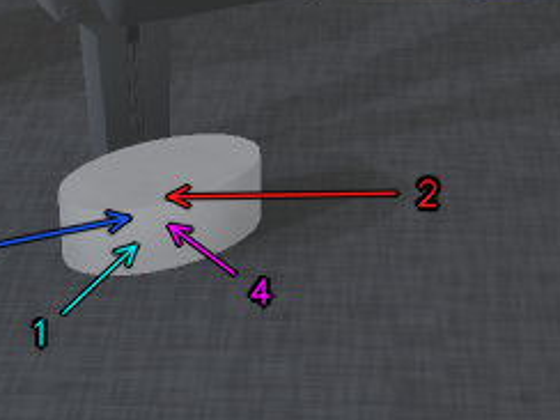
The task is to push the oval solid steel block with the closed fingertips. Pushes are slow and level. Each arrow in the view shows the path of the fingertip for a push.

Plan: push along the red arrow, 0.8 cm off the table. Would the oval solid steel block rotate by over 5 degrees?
Yes

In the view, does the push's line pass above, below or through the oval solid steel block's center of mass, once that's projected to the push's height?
Above it

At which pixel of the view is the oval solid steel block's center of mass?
[162, 202]

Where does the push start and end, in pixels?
From [396, 193] to [169, 196]
